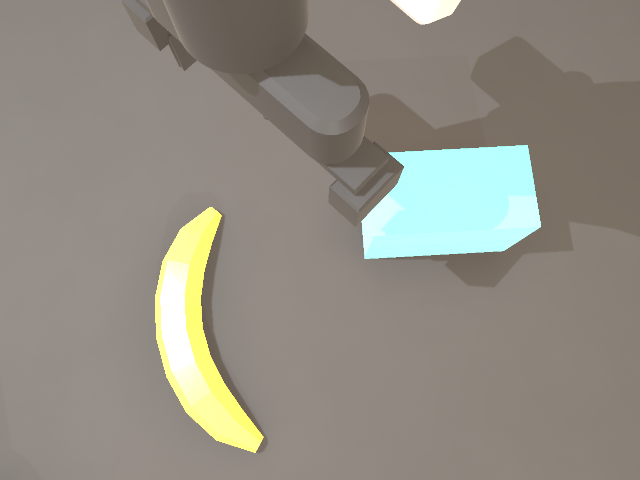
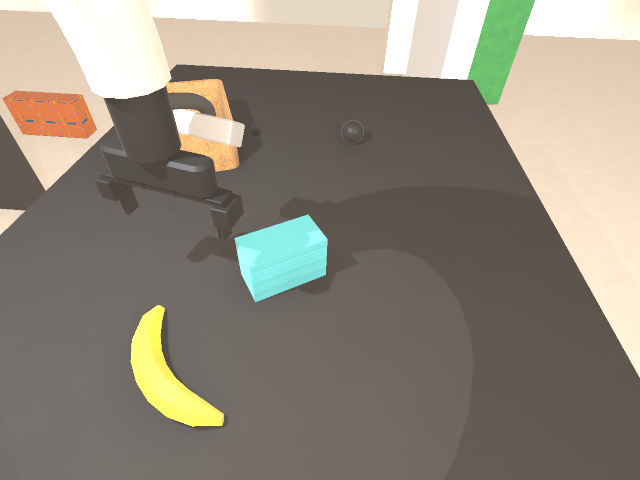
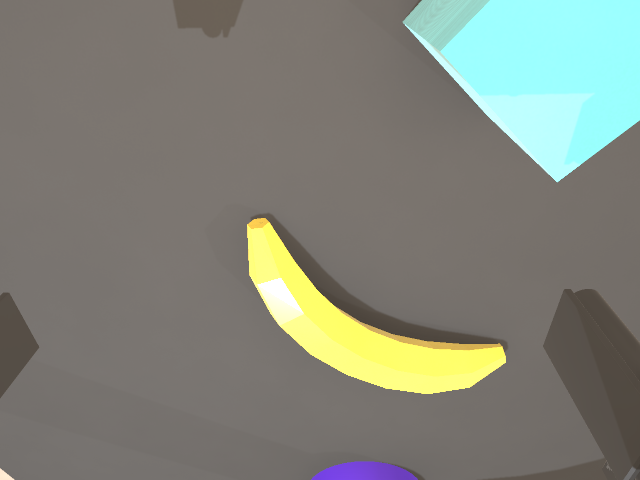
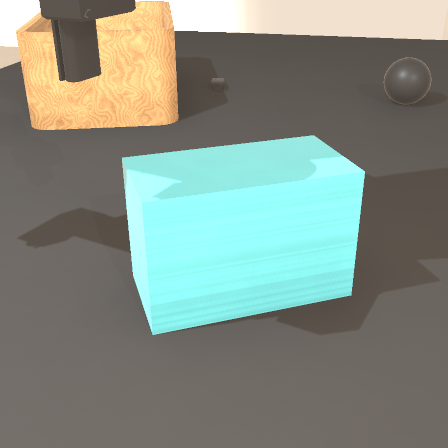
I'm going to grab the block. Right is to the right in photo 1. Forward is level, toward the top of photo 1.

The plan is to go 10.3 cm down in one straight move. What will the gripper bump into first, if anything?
The block
